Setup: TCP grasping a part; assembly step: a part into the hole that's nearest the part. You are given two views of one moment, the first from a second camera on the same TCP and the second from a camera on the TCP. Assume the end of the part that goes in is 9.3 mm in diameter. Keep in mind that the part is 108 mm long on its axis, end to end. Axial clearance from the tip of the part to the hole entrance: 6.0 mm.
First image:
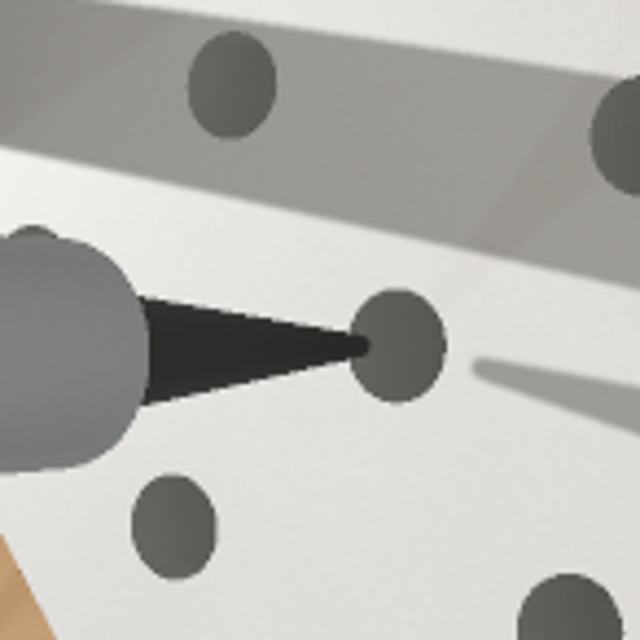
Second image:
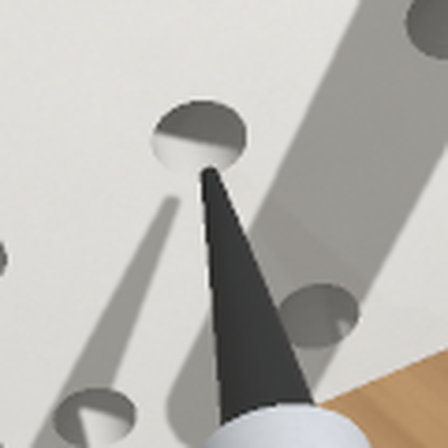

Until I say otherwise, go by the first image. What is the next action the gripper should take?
It's lined up and straight, so push it straight in.
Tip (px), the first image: (360, 346)
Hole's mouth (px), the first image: (396, 345)
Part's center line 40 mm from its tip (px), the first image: (66, 353)
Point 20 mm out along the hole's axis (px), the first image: (272, 349)
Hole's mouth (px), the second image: (199, 139)
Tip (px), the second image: (209, 174)
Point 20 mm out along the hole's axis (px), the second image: (230, 263)
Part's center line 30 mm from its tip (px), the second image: (260, 380)
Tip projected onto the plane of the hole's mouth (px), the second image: (200, 139)
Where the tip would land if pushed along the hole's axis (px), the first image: (395, 345)
